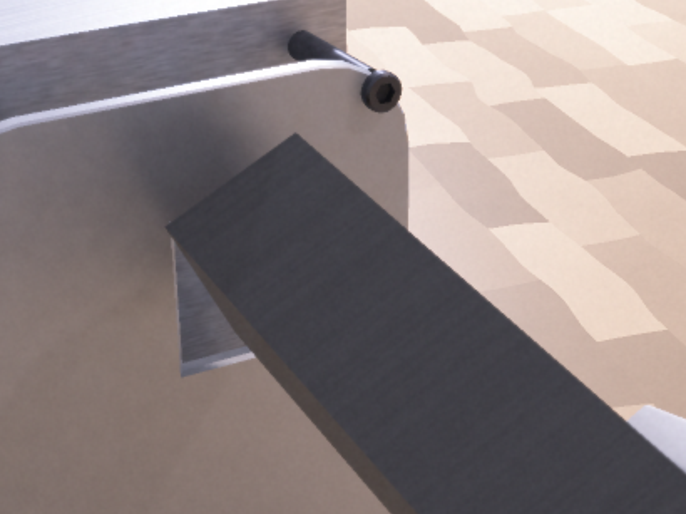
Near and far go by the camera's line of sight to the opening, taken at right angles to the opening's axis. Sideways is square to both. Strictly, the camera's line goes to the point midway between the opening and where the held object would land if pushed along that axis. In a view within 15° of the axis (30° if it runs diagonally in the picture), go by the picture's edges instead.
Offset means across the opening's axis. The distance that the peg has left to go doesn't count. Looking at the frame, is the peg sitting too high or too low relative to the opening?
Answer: Too high
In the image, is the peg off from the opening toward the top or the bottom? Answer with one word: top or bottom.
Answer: top
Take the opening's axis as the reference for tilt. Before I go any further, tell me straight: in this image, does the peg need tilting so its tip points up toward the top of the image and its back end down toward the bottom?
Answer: No
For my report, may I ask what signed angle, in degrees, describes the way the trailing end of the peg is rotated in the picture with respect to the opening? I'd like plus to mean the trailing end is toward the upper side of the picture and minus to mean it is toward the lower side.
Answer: -4°
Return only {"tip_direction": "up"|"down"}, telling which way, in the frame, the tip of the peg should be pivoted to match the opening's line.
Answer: {"tip_direction": "down"}
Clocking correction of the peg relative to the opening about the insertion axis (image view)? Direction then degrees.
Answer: CW 27 deg
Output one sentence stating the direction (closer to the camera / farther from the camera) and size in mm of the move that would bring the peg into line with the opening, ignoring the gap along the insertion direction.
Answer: Move it 11.2 mm farther from the camera.
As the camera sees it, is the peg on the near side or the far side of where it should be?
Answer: the near side
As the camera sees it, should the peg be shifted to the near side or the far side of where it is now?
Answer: the far side
